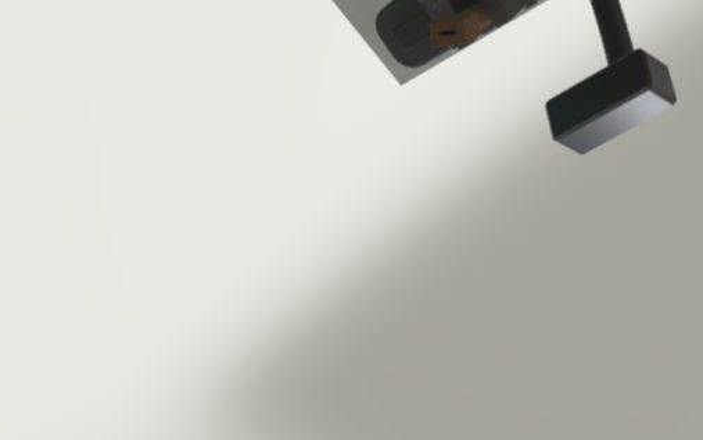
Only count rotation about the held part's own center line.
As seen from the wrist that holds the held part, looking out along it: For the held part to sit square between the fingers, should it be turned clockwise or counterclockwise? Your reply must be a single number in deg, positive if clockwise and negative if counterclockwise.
23
